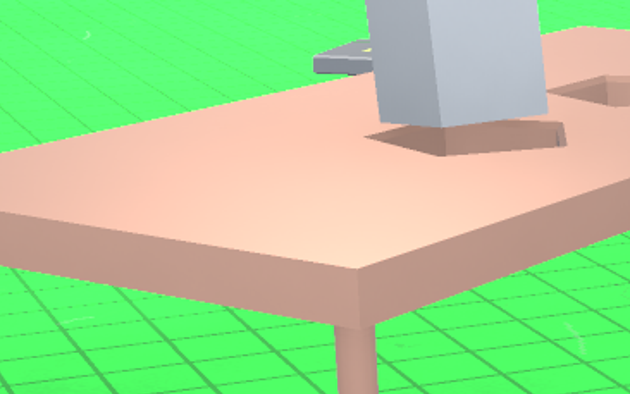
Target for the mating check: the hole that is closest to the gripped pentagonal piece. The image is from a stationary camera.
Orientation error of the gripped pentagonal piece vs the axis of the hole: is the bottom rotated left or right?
Right

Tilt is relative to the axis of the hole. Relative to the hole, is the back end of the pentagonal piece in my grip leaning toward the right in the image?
No

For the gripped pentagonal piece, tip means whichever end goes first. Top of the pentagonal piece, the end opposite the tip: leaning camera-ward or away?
Away

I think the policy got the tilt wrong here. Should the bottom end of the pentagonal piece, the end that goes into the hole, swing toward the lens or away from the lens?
away
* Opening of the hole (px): (475, 135)
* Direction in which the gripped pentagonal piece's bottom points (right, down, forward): [0.08, 0.95, 0.30]
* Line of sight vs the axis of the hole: 79 deg
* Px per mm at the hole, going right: 6.5
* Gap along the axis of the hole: 3 mm
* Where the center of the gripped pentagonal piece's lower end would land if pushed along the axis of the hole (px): (473, 133)
